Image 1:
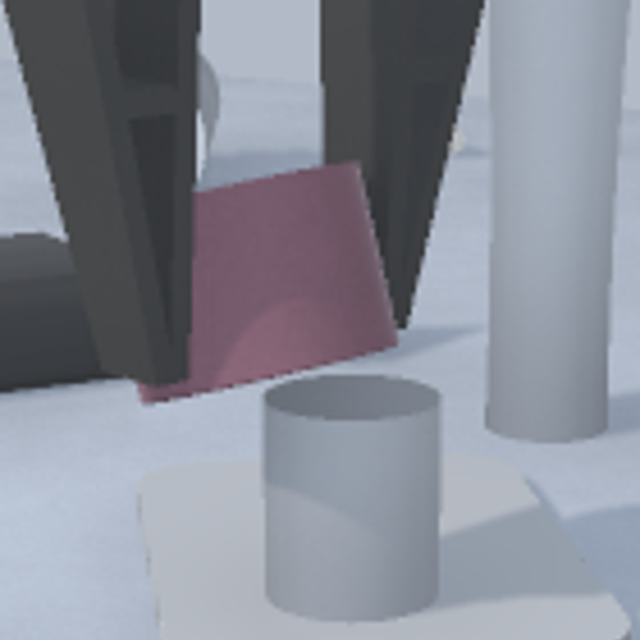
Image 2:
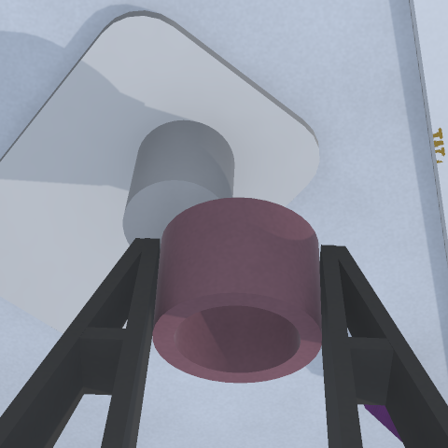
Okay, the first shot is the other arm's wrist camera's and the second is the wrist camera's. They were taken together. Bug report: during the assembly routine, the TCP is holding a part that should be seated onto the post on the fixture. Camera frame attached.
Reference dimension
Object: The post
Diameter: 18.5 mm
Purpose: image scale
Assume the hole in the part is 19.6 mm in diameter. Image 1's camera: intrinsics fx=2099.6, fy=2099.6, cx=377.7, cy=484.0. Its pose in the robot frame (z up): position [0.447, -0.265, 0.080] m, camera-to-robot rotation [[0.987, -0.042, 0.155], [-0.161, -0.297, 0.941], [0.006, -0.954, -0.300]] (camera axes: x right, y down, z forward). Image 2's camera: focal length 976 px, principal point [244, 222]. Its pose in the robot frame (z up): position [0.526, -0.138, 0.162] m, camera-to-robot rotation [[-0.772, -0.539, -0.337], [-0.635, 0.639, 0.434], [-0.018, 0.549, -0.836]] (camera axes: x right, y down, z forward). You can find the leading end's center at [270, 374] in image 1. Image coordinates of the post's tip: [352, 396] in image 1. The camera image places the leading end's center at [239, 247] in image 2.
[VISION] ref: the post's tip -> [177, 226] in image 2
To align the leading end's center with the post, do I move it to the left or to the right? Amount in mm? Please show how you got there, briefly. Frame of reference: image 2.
Leading end at [239, 247], post at [177, 226]
Gap along the axis ≈ 4.1 mm
Pushed straight on, it lands at [240, 233]
Its miss has a component of 63.7 px to the right
Scale that way ≈ 5.88 px/mm
Offset = 63.7 / 5.88 = 10.8 mm
Answer: Left, 10.8 mm
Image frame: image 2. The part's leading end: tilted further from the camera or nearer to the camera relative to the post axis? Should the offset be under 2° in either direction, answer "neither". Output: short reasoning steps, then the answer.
Leading end at [239, 247]
10 mm back along its center line: [238, 296]
If it were straight, that would be at [238, 283]
The difference has a component of 15.4 px further from the camera
At about 5.01 px/mm, that's 15.4 / 5.01 = 3.1 mm
Its tail end leans asin(3.1 / 10) = 18° that way, so its leading end points nearer to the camera
Answer: Nearer
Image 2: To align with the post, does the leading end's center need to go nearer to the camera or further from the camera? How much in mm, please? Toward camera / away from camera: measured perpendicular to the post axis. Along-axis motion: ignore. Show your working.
Image 2: leading end at [239, 247], post at [177, 226]
Image 1: leading end at [270, 374], post at [352, 396]
Let g be the gap along the axis, d the offset away from image 2's camera, and s the offset to the right in image 2
s ≈ 10.8 mm
In image 2 it looks 1.9 mm out along the axis: 0.56 g + 0.83 d - 0.05 s = 1.9
In image 1 it looks 2.1 mm out along the axis: 0.97 g + 0.19 d - 0.18 s = 2.1
Solving: g = 4.1 mm, d = 0.1 mm
Answer: Nearer, 0.1 mm
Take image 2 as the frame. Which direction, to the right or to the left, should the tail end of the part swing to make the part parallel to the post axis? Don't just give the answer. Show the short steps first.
Leading end at [239, 247]
10 mm back along its center line: [238, 296]
If it were straight, that would be at [238, 283]
The difference has a component of 1.7 px to the right
At about 6.27 px/mm, that's 1.7 / 6.27 = 0.3 mm
Its tail end leans asin(0.3 / 10) = 2° that way, so its leading end points to the left
Answer: Left
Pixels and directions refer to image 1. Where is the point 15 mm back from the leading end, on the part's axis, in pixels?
[236, 226]
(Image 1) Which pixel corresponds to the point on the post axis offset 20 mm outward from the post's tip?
[352, 203]
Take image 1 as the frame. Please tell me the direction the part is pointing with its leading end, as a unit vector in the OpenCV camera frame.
[0.22, 0.97, 0.09]
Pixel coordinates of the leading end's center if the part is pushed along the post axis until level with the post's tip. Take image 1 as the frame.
[271, 415]
